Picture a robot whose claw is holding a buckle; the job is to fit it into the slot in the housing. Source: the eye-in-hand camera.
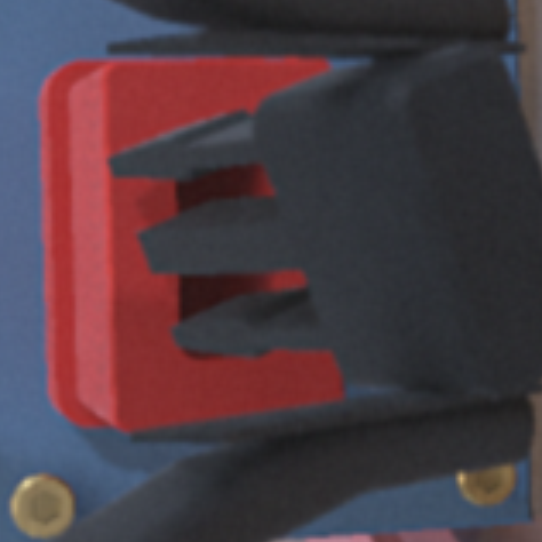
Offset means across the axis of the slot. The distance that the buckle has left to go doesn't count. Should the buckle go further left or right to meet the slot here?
right
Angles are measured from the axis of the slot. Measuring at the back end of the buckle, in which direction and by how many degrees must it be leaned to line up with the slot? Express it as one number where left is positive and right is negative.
+18°
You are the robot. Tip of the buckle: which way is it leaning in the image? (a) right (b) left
b
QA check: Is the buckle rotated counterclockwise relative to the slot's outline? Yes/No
Yes
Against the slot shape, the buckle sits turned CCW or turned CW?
CCW
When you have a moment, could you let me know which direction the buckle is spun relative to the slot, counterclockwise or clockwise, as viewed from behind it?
Counterclockwise
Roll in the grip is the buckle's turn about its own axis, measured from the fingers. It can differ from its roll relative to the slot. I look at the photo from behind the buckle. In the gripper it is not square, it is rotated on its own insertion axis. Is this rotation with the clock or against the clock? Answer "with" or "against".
against
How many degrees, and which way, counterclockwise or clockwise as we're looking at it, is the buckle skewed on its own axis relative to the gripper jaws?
19 degrees counterclockwise
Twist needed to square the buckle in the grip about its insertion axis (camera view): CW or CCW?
CW
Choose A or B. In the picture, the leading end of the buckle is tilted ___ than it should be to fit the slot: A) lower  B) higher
A
